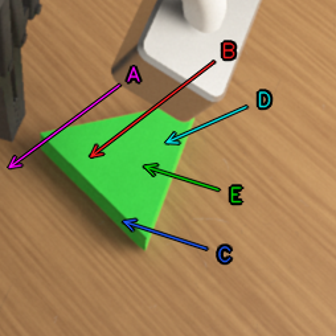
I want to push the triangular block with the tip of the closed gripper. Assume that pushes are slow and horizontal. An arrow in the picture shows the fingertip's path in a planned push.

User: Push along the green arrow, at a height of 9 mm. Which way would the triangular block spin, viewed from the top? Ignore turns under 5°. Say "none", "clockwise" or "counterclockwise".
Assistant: none
